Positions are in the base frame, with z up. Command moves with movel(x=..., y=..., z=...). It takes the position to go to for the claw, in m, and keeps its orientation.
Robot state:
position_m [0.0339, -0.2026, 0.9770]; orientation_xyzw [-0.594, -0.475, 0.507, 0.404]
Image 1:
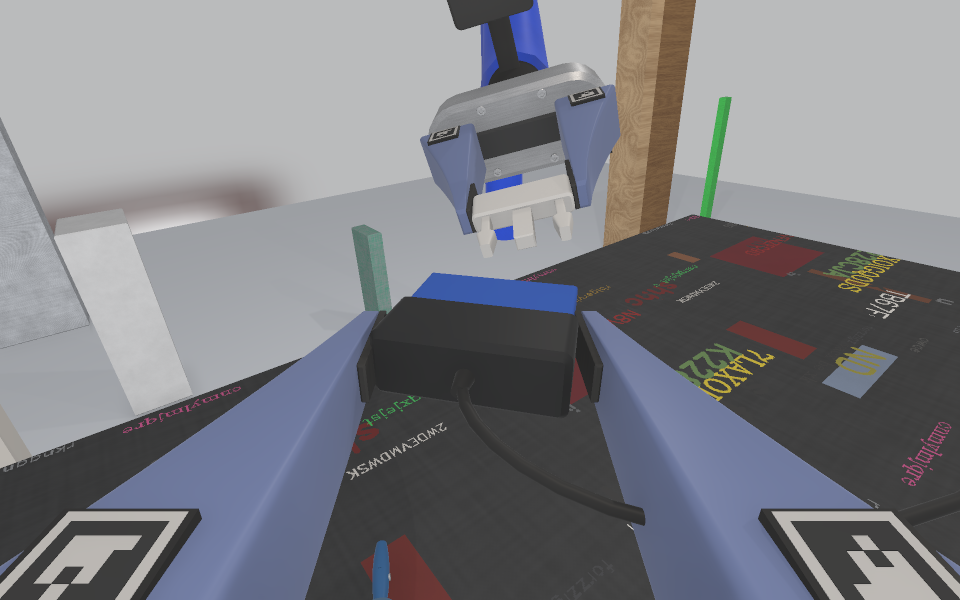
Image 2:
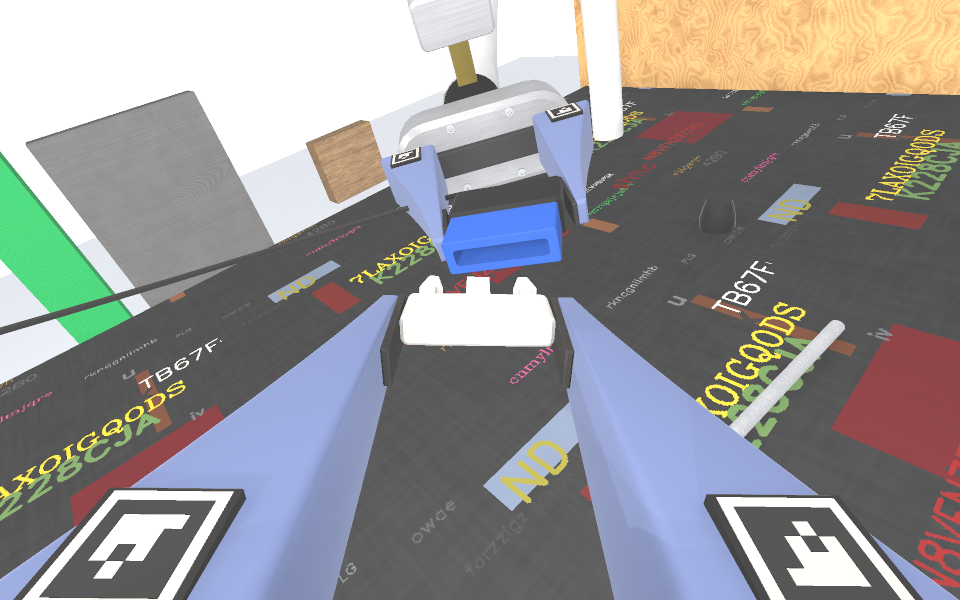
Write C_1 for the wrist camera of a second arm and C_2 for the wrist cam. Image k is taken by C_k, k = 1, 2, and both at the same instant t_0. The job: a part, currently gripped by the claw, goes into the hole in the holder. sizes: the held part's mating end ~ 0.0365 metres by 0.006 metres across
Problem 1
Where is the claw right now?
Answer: [0.0339, -0.2026, 0.9770]
